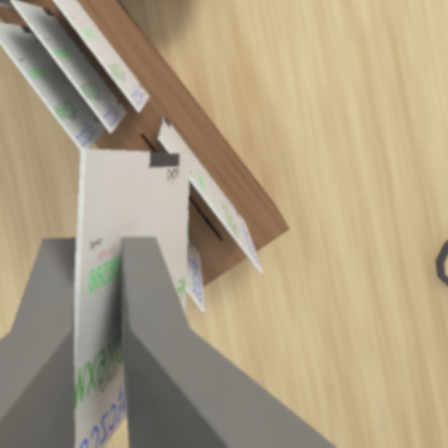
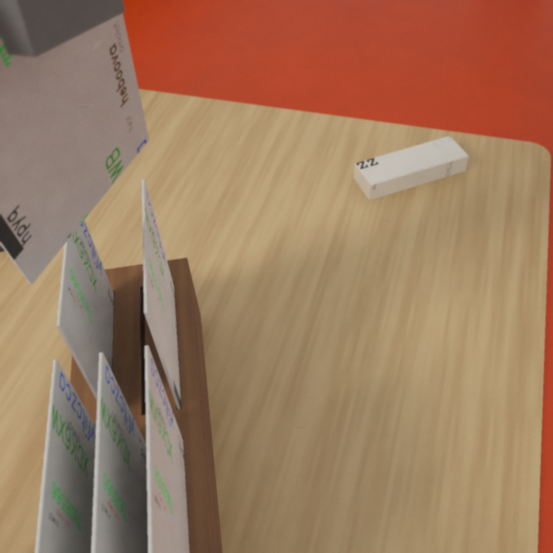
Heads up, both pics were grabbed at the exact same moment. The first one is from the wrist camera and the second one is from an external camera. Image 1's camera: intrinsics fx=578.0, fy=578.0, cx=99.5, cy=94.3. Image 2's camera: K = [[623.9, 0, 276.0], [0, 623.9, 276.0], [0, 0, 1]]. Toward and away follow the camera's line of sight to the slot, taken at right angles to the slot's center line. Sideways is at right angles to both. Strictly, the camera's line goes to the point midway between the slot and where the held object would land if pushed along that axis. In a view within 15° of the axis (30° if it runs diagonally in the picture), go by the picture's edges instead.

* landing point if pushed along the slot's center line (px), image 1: (184, 191)
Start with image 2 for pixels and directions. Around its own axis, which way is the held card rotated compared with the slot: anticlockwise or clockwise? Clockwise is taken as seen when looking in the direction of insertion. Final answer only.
clockwise
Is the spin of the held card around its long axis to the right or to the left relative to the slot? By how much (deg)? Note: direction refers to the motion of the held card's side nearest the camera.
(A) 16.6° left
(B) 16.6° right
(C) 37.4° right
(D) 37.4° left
D
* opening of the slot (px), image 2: (142, 345)
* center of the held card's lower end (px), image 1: (185, 243)
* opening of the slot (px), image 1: (181, 187)
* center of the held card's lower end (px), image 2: (93, 207)
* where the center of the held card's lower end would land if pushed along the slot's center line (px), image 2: (142, 340)
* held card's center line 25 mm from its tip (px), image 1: (165, 257)
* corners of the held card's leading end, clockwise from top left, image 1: (186, 158), (189, 158), (184, 332), (181, 331)
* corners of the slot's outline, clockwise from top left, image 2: (140, 288), (143, 288), (145, 411), (141, 412)
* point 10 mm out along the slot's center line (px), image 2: (136, 328)
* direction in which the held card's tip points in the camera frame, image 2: [-0.05, 0.43, 0.90]
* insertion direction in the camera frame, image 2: [0.05, 0.65, 0.76]
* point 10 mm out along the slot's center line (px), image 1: (181, 193)
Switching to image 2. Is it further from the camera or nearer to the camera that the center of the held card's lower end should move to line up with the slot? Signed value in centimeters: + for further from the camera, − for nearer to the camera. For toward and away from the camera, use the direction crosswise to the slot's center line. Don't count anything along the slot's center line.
-0.2
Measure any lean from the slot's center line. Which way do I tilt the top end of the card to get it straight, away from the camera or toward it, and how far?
Away from the camera, 16.2 degrees
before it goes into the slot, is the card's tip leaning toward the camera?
no
